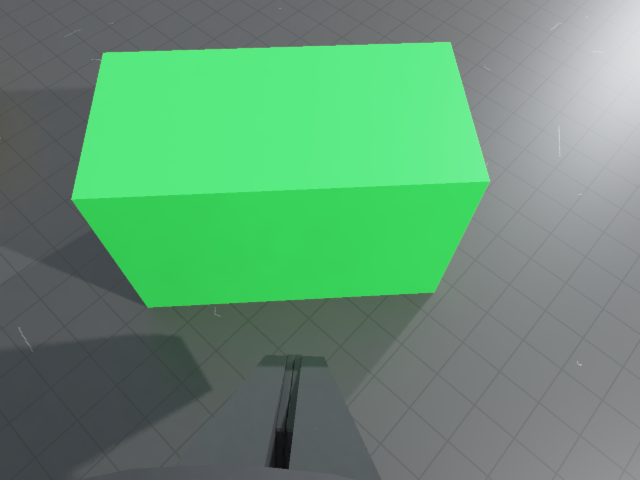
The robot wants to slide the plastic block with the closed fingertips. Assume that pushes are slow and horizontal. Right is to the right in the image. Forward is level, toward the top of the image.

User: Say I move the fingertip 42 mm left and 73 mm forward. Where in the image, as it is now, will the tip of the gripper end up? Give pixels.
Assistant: (172, 162)

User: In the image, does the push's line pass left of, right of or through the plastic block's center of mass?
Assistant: Left of it

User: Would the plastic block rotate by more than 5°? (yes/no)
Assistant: yes

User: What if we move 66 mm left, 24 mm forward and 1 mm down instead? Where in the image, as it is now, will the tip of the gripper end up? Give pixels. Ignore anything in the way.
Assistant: (67, 297)

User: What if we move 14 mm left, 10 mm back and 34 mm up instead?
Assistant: (219, 387)

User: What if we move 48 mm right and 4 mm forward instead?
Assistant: (474, 367)

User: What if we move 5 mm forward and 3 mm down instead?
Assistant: (295, 366)

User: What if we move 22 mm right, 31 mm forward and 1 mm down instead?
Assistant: (370, 277)

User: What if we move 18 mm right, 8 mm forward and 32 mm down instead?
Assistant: (353, 384)
